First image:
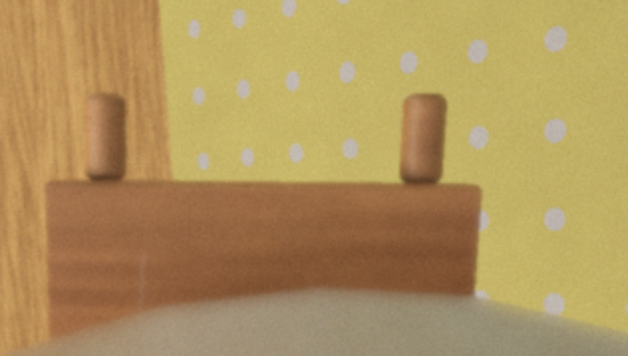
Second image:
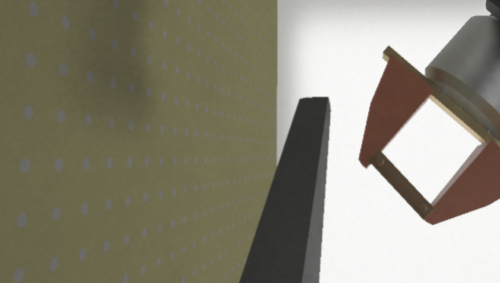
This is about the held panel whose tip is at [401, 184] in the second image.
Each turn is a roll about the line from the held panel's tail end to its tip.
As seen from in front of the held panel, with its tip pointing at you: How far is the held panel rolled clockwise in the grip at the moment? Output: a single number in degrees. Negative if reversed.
+6

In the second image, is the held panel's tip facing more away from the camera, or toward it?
toward

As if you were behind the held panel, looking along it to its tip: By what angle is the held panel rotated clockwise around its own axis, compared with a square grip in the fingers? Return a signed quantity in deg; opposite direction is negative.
-6
